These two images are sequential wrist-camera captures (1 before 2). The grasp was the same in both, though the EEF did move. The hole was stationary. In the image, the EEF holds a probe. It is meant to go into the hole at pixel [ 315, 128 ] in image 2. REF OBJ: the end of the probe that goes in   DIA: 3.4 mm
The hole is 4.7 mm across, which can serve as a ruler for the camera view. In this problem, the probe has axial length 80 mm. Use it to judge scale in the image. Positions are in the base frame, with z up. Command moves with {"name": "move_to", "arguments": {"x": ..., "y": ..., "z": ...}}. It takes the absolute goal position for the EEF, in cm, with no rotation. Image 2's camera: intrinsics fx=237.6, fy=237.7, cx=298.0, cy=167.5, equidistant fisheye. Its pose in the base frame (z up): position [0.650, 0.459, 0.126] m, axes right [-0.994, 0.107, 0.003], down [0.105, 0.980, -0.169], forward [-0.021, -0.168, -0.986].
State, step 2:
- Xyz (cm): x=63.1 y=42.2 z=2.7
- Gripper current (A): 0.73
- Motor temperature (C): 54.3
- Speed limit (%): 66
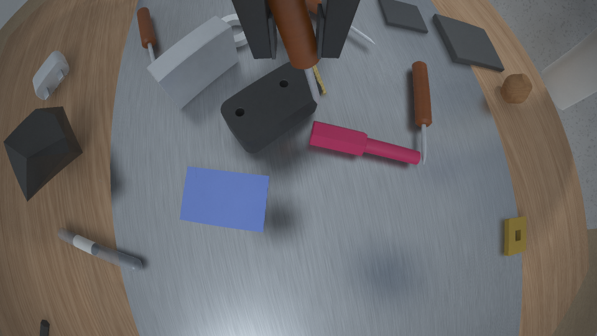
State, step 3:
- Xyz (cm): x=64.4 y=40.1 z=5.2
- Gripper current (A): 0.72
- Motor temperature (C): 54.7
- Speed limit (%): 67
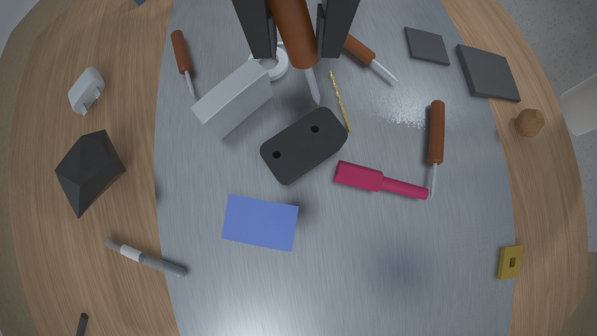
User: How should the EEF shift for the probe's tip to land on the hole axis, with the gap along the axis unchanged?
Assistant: {"name": "move_to", "arguments": {"x": 64.4, "y": 40.2, "z": 5.2}}
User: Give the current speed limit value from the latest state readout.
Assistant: 67%
